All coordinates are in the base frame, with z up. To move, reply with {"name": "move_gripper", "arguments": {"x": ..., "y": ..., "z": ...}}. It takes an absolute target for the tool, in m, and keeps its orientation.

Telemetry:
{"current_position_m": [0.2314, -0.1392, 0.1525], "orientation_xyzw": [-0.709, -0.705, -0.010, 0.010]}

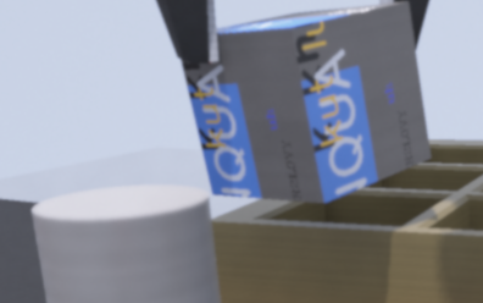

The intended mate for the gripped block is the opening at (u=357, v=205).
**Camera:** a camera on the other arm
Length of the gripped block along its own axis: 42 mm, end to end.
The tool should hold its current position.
{"name": "move_gripper", "arguments": {"x": 0.2314, "y": -0.1392, "z": 0.1525}}
